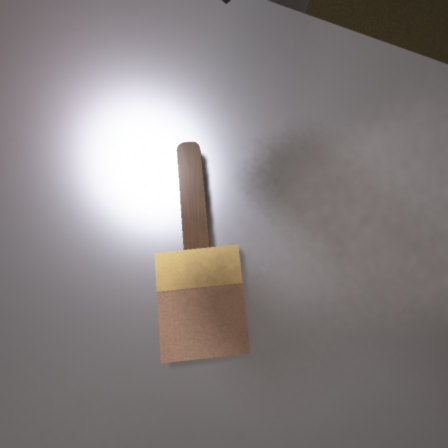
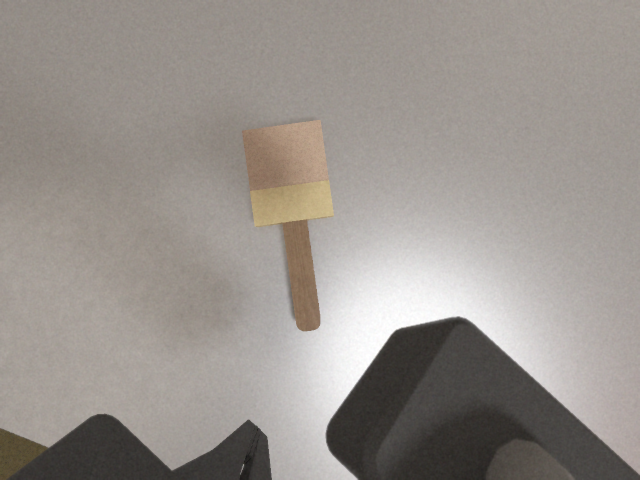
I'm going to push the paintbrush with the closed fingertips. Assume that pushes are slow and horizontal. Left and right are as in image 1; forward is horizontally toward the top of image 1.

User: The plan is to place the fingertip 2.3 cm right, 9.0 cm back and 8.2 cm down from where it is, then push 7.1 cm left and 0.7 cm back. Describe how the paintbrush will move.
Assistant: It slides, and turns counterclockwise by about 35° (seen from above).
